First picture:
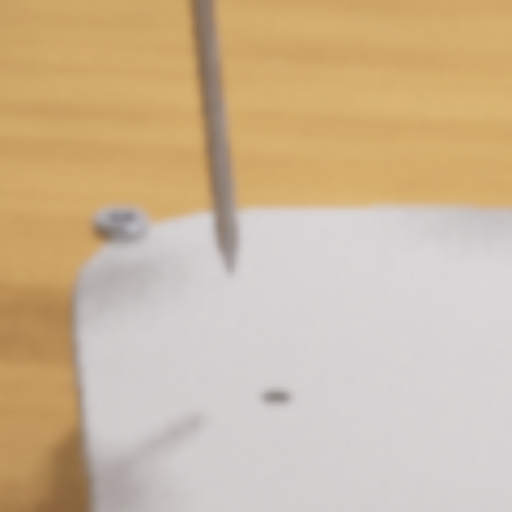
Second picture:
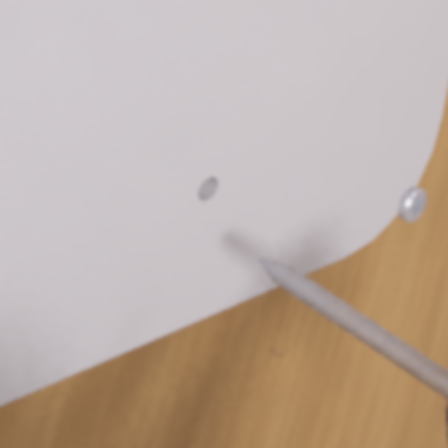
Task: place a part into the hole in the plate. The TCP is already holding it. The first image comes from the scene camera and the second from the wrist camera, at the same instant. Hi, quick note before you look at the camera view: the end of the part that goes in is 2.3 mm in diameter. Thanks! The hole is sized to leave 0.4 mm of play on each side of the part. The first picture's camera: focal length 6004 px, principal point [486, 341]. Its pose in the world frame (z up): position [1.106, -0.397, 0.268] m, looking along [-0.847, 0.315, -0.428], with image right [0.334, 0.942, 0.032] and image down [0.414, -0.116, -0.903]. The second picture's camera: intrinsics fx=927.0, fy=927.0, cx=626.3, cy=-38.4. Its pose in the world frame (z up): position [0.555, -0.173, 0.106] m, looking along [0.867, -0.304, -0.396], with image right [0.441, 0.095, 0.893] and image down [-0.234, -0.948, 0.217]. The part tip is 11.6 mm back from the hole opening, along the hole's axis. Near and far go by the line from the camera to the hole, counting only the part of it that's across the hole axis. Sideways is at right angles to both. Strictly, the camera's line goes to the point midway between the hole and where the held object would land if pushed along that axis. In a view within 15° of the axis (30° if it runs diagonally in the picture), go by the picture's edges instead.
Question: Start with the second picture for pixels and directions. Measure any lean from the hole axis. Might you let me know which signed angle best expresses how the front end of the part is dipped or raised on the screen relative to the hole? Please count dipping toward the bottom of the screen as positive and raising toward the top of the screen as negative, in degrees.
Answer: -7°

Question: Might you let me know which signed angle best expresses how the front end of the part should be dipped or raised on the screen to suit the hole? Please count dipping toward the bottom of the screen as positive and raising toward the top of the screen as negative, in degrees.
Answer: +7°

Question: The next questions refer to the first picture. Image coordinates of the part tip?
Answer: [231, 276]

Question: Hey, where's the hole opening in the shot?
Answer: [275, 397]

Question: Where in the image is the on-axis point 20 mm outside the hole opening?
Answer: [279, 202]

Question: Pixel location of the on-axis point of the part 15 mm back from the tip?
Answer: [215, 127]

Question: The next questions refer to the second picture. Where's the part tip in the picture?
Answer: [259, 258]

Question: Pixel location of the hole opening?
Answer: [208, 188]

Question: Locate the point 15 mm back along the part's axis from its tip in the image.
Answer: [352, 321]

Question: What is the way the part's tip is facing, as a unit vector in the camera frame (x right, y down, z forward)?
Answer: [-0.85, -0.32, 0.42]

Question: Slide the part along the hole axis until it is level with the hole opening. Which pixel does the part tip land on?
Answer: [188, 225]

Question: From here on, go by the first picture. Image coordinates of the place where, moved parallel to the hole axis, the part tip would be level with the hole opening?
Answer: [229, 388]
